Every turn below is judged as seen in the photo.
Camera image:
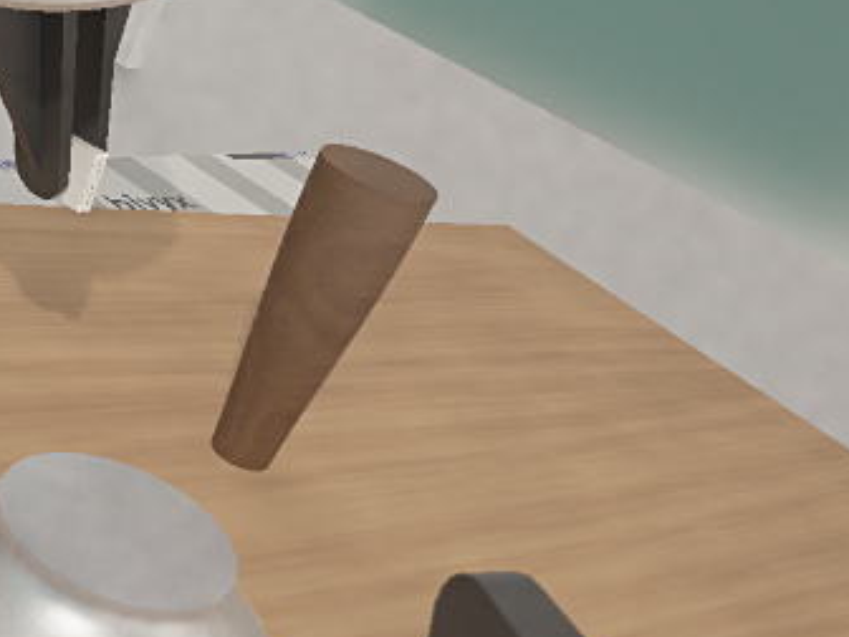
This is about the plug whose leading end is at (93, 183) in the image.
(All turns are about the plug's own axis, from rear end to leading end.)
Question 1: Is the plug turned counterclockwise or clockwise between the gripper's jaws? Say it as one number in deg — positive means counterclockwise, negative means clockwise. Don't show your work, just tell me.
-23.8

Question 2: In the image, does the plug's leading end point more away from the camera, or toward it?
Toward

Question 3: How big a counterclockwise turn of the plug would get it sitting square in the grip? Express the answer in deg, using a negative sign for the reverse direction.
23.8
